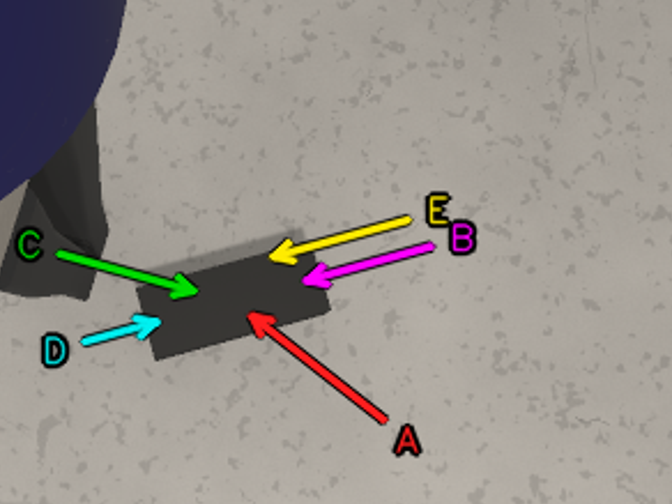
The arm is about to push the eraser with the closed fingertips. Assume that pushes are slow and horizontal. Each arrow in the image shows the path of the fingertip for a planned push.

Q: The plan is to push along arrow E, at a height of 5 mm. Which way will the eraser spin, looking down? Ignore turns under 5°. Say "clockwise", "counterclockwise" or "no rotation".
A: counterclockwise
